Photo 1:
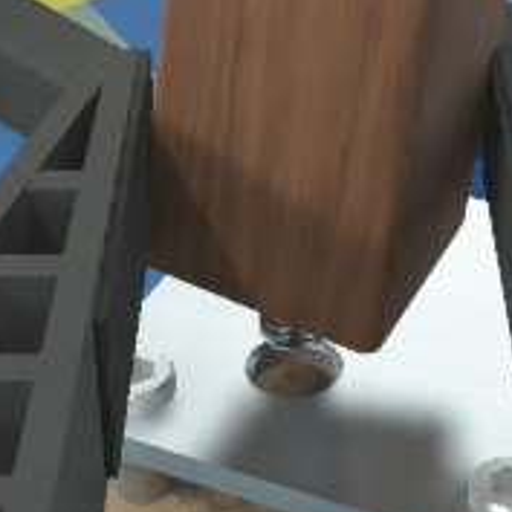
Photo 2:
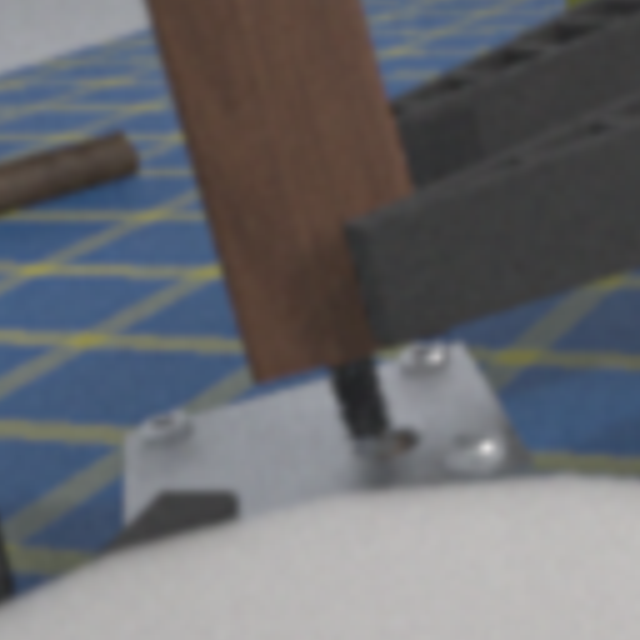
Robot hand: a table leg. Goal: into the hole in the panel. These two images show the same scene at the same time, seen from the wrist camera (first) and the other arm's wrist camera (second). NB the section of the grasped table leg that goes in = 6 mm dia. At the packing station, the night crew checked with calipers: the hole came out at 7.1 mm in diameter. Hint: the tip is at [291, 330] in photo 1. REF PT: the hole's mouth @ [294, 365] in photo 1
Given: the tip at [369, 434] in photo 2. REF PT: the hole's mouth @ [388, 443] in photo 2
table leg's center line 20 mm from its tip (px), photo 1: [320, 139]
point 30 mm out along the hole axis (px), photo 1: [285, 54]
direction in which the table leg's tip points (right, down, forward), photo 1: [-0.11, 0.87, 0.48]
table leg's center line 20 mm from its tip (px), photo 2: [320, 257]
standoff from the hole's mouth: 2 mm
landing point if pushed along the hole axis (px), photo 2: [374, 451]
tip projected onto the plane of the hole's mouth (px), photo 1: [292, 350]
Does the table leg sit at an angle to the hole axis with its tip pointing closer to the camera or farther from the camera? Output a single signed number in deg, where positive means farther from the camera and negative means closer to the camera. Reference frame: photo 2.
-9
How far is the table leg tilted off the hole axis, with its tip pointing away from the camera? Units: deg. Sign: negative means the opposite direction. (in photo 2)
-9
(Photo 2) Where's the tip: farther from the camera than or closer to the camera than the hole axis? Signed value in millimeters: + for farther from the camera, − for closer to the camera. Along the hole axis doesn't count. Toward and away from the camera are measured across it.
-1
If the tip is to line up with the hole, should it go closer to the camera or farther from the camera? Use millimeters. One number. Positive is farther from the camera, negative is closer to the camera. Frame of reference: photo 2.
1
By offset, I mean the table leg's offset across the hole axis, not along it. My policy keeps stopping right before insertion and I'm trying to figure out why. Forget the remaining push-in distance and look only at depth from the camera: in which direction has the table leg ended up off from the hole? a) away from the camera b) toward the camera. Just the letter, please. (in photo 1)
a
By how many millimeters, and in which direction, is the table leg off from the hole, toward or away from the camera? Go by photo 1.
2 mm away from the camera
